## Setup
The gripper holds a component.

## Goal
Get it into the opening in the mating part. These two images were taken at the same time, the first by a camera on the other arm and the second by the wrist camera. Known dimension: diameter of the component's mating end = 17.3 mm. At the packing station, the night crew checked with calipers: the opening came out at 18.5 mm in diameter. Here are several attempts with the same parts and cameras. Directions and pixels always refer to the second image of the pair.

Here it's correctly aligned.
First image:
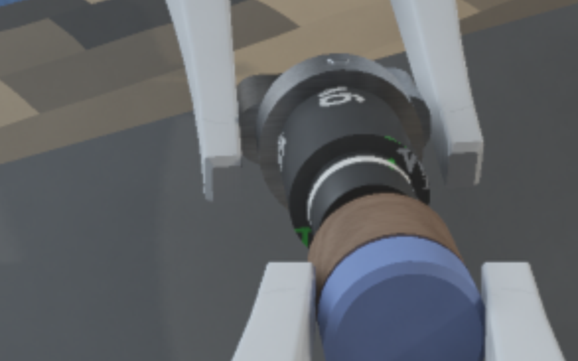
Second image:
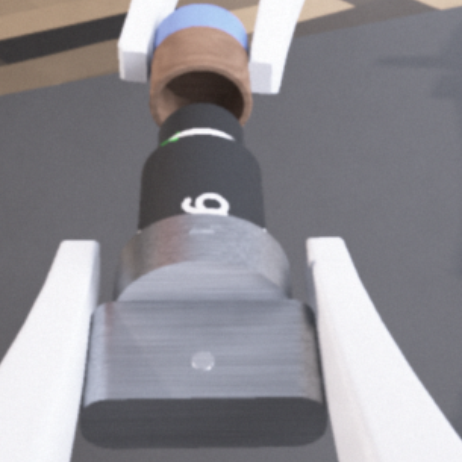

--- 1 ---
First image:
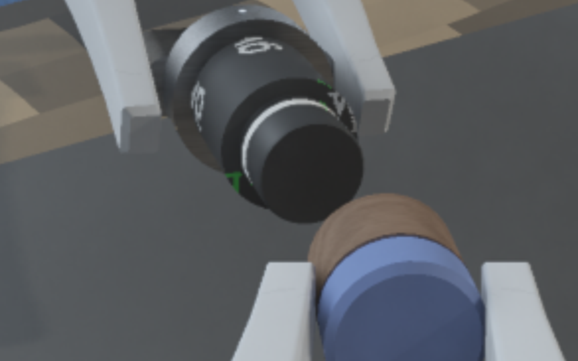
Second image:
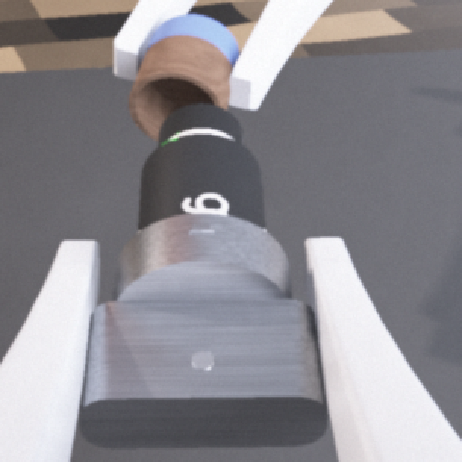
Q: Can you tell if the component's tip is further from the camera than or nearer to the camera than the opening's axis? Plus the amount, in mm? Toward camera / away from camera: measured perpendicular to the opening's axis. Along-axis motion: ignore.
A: nearer, 9.4 mm
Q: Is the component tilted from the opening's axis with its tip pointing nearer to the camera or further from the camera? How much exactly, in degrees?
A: further, 3°
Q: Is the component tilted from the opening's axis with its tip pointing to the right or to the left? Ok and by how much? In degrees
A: left, 10°
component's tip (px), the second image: [201, 135]

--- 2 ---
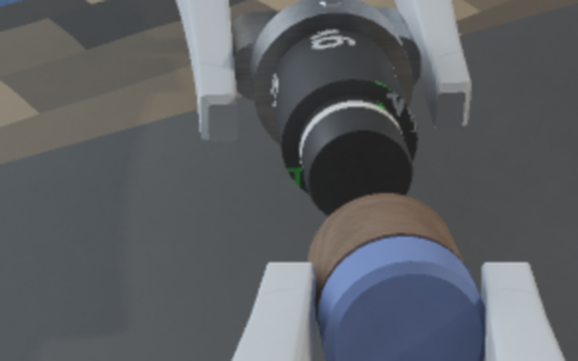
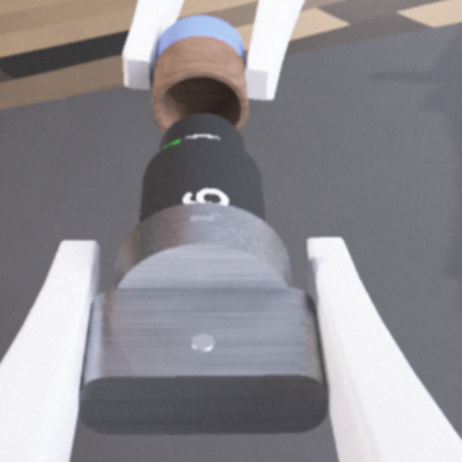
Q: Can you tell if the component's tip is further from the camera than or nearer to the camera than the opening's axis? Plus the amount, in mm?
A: nearer, 5.4 mm
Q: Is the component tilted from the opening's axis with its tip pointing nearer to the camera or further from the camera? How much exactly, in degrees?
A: further, 4°
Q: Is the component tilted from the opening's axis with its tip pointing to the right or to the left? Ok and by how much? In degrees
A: 0°
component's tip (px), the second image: [202, 147]
